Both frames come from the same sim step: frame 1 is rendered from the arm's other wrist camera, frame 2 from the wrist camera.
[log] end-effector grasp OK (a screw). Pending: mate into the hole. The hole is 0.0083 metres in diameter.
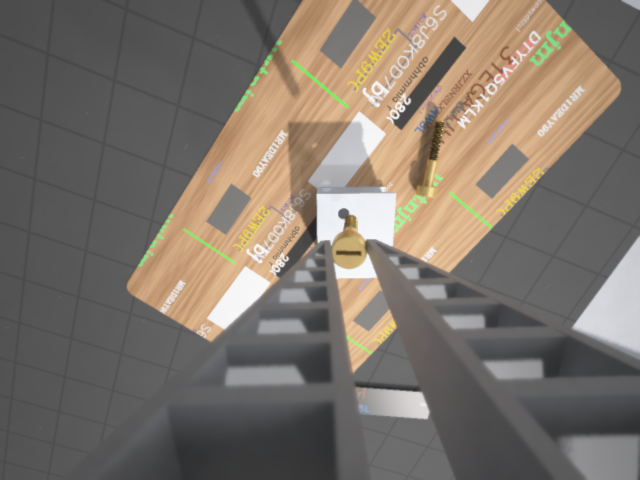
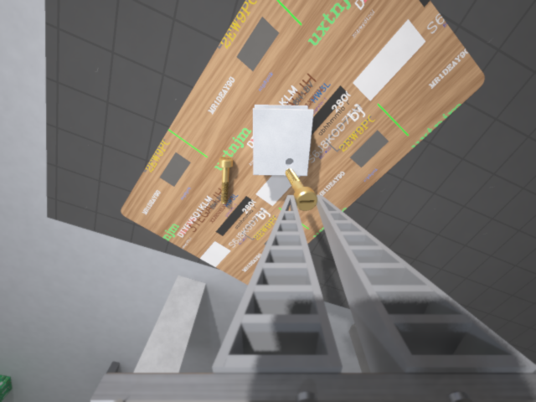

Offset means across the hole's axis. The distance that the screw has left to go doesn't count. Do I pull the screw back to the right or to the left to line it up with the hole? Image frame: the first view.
left

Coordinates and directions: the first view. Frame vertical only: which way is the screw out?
Toward the top

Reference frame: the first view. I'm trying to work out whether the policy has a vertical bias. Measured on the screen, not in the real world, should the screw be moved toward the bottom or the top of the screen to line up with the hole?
Bottom

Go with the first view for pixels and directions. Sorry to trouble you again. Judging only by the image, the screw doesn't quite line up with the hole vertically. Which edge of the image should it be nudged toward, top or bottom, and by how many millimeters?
Bottom, 1.1 mm

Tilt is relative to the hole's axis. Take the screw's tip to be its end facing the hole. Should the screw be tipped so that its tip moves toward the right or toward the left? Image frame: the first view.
Its tip should move toward the left.

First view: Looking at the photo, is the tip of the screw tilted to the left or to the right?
To the right.
